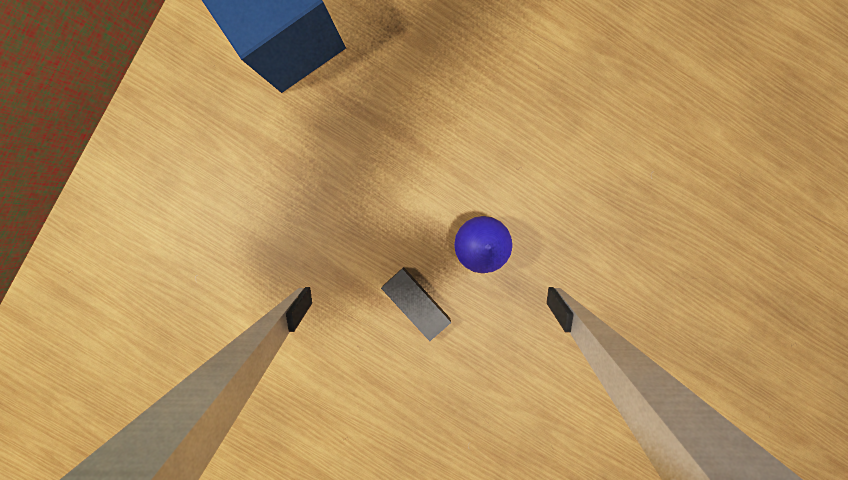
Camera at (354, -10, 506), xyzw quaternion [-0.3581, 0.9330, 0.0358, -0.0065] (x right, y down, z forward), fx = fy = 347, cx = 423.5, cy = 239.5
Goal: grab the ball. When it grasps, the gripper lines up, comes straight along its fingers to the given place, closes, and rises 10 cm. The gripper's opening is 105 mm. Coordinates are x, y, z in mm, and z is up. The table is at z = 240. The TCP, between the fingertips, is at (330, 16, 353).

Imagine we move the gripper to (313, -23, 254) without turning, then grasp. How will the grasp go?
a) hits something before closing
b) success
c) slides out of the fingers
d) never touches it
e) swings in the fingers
b
